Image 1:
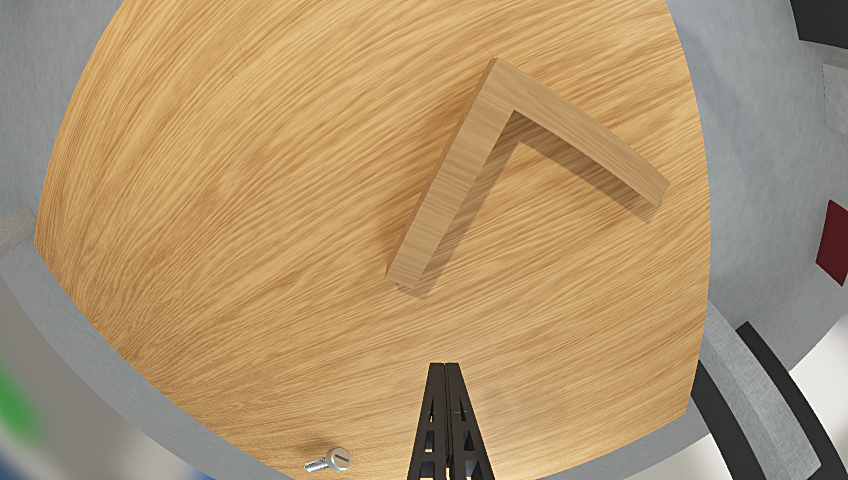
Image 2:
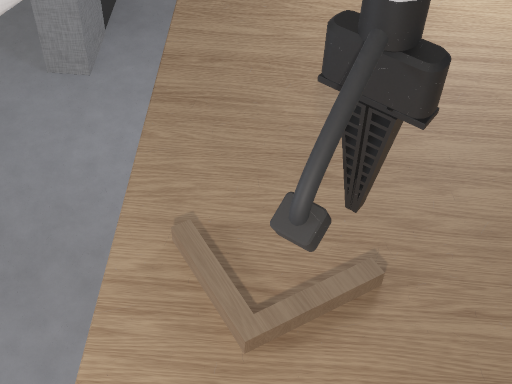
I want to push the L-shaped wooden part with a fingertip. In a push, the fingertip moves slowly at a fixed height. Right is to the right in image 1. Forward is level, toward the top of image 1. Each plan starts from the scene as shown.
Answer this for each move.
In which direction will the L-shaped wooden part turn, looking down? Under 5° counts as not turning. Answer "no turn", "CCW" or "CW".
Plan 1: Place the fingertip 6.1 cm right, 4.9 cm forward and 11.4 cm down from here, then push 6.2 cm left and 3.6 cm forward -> no turn
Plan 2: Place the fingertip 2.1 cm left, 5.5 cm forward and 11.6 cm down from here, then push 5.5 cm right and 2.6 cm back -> CCW
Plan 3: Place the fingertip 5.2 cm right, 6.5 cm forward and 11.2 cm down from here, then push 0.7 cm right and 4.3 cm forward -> no turn
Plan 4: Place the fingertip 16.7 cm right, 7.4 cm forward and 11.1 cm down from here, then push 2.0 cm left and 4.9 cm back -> CW
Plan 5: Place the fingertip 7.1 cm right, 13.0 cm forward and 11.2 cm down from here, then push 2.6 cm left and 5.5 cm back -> CCW
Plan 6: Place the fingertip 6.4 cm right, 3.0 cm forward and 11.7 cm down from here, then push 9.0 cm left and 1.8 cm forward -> CW
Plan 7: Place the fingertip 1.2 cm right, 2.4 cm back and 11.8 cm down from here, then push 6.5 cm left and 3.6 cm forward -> CW
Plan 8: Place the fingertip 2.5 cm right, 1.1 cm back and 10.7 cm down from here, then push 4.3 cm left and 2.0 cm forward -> CW
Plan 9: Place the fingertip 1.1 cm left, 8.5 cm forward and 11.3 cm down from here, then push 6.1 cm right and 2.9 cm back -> no turn
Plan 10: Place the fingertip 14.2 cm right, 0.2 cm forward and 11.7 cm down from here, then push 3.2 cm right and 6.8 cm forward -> CCW
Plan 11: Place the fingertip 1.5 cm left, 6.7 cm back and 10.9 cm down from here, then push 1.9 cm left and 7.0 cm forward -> CW
